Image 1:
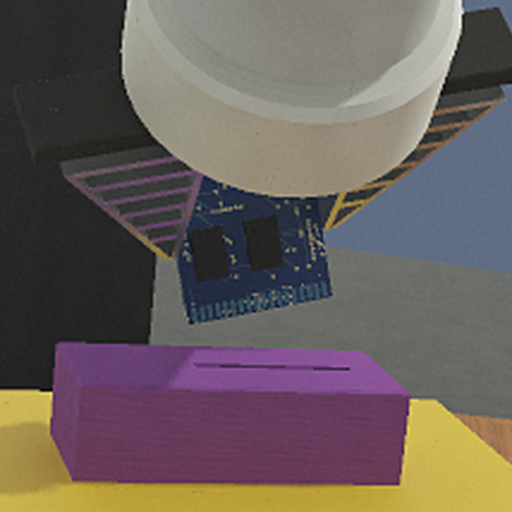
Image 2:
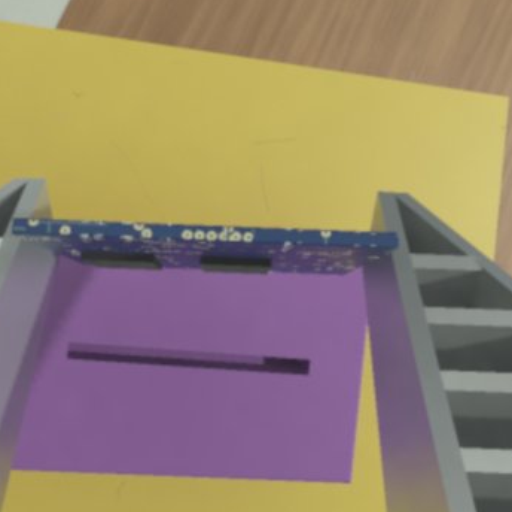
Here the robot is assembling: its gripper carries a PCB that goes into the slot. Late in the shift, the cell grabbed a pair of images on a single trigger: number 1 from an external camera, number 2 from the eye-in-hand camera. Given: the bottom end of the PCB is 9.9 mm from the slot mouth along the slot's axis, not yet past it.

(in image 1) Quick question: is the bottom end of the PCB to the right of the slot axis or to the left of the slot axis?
Left

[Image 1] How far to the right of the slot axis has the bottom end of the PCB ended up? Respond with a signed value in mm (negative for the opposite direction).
-4.5

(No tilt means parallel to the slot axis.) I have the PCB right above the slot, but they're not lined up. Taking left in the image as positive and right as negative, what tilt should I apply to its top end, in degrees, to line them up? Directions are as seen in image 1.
-15°

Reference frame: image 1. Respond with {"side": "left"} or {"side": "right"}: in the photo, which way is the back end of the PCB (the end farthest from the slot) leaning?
{"side": "left"}

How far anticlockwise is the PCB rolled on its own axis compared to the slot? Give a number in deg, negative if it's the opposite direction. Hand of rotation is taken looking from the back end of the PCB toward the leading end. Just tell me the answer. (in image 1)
3

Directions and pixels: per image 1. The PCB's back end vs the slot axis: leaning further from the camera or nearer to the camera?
Further

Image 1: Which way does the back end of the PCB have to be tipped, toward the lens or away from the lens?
Toward the lens

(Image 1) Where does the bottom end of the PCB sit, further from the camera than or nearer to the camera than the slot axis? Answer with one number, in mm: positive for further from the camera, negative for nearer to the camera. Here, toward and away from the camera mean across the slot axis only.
15.2

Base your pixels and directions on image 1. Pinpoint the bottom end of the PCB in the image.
(260, 310)

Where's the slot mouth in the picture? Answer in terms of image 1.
(273, 367)

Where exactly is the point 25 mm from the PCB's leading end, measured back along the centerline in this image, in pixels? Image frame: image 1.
(244, 210)

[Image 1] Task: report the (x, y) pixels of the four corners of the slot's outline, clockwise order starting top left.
(193, 363), (348, 367), (351, 370), (196, 366)

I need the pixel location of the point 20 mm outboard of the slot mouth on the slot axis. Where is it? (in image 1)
(281, 286)

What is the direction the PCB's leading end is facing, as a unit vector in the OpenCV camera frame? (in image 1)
[0.16, 0.98, 0.14]

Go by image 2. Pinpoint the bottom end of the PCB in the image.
(214, 264)

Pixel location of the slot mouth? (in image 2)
(192, 359)

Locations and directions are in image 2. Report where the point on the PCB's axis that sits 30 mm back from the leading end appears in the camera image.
(207, 242)

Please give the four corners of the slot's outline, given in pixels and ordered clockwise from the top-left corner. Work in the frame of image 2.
(68, 342), (310, 359), (308, 375), (66, 358)

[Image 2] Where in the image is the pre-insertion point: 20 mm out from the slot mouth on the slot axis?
(214, 393)

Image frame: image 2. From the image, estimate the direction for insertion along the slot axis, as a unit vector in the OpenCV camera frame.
[-0.20, 0.03, 0.98]

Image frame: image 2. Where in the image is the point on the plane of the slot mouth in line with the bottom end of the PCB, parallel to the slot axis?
(203, 258)

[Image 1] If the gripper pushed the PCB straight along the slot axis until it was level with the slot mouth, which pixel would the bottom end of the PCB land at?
(256, 349)

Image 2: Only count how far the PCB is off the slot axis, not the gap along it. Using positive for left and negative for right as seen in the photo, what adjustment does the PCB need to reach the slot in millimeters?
+1.8 mm

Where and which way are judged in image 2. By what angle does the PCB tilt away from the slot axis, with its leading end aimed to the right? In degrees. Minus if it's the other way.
11

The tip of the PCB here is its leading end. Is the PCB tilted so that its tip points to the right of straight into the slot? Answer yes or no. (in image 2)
yes
